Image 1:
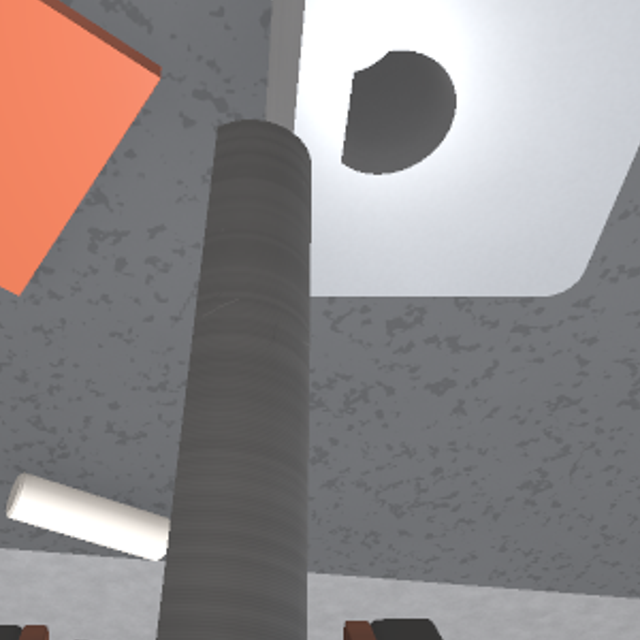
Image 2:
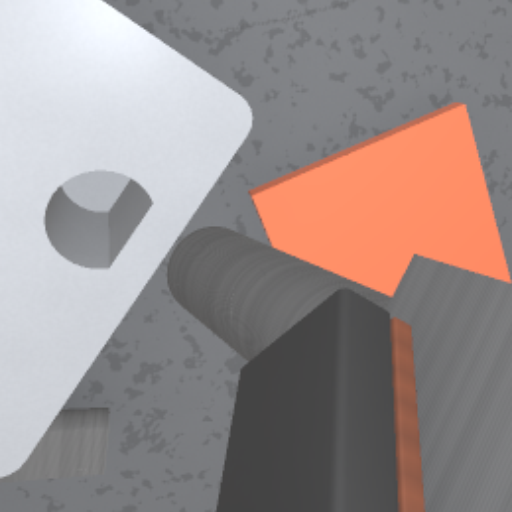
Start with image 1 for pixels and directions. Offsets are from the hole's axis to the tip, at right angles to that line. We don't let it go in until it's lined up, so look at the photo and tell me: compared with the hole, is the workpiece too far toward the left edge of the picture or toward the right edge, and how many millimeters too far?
Toward the left edge, 19 mm
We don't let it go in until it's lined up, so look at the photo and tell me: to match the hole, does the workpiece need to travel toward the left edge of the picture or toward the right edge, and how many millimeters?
Toward the right edge, 19 mm
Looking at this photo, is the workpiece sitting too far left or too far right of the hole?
It's sitting too far left.
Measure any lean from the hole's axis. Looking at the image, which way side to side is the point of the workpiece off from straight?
Right
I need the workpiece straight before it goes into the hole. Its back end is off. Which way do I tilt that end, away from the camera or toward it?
Toward the camera.
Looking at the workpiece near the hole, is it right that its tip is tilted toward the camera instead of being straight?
Yes
